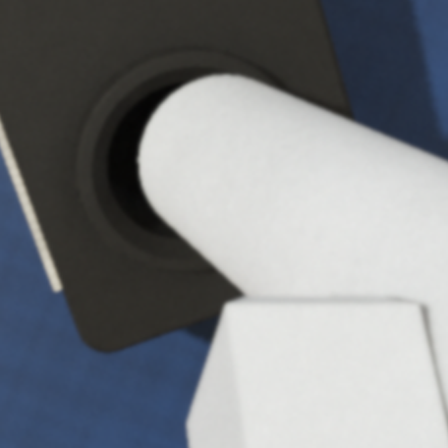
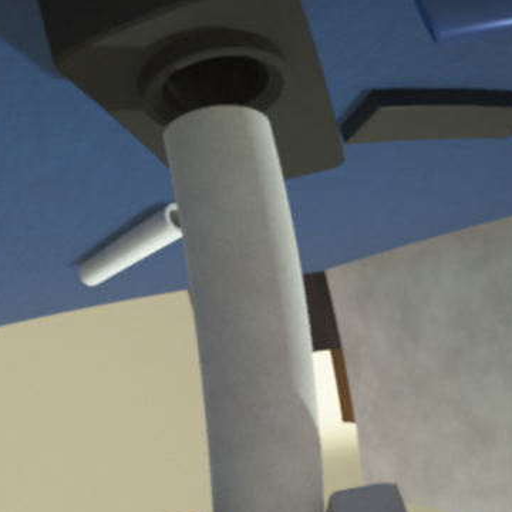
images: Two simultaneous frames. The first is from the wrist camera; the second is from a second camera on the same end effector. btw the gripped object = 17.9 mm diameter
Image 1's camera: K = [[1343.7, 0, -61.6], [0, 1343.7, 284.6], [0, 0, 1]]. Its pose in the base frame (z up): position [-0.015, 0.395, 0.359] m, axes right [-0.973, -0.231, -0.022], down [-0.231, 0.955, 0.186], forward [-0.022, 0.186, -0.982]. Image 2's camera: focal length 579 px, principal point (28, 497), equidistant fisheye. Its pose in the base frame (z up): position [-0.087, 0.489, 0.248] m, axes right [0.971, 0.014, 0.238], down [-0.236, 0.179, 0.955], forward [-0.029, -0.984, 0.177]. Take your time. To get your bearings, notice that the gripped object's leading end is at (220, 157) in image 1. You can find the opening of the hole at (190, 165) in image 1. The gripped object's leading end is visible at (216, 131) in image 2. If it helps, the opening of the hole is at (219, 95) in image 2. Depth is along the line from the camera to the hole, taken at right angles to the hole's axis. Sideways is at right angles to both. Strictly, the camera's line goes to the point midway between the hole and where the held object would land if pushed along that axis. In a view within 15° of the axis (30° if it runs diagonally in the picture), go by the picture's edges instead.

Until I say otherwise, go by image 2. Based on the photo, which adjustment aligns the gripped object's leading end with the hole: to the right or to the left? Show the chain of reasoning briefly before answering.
Tip at (216, 131), hole at (219, 95)
Gap along the axis ≈ 6.0 mm
Pushed straight in, it lands at (207, 103)
Its miss has a component of 13.7 px to the left
Scale that way ≈ 5.86 px/mm
Offset = 13.7 / 5.86 = 2.3 mm
=> right
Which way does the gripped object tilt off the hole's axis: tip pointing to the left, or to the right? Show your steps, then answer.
Tip at (216, 131)
50 mm back along its center line: (263, 431)
If it were straight, that would be at (285, 429)
The difference has a component of 22.0 px to the left
At about 6.38 px/mm, that's 22.0 / 6.38 = 3.4 mm
Its back end leans asin(3.4 / 50) = 4° that way, so its tip points to the right
=> right
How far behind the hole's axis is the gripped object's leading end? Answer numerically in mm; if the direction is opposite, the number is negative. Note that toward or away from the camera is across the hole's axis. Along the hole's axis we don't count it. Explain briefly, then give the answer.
Image 2: tip at (216, 131), hole at (219, 95)
Image 1: tip at (220, 157), hole at (190, 165)
Let g be the gap along the axis, d the offset away from image 2's camera, and s the offset to the right in image 2
s ≈ -2.3 mm
In image 2 it looks 6.0 mm out along the axis: 0.85 g + 0.53 d + 0.01 s = 6.0
In image 1 it looks 1.5 mm out along the axis: 0.31 g - 0.82 d - 0.48 s = 1.5
Solving: g = 6.0 mm, d = 1.8 mm
=> 1.8
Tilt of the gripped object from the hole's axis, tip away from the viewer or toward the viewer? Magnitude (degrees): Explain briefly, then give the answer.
If it were straight, the gripped object would be seen about 61° from end-on
It's seen about 63° from end-on
Its back end leans 63 - 61 = 2° away from the viewer, so its tip points toward the viewer
=> 2° toward
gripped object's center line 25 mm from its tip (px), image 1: (300, 209)
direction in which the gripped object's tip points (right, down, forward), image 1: [-0.09, -0.28, 0.96]
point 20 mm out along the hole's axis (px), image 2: (251, 198)
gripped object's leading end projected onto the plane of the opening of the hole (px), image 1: (208, 145)
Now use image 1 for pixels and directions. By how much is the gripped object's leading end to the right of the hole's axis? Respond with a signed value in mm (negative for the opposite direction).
1.9
